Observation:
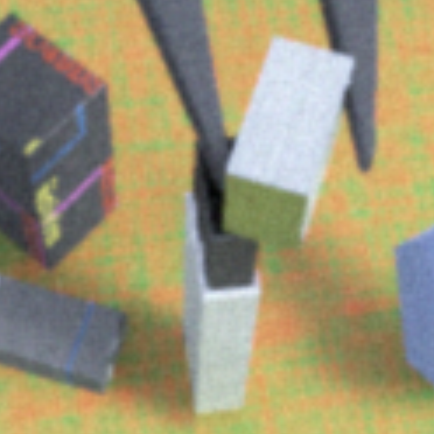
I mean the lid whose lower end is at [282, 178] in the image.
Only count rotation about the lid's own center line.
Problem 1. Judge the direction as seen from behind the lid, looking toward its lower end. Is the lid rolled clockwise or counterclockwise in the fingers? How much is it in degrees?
Clockwise, 26°
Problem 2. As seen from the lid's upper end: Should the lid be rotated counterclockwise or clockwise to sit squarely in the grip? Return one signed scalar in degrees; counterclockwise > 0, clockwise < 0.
+26
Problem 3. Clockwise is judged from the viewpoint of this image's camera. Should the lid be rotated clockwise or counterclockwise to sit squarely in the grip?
Counterclockwise
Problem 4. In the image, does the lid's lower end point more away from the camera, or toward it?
Away
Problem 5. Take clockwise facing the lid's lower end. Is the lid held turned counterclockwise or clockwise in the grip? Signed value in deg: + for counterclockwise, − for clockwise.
+26
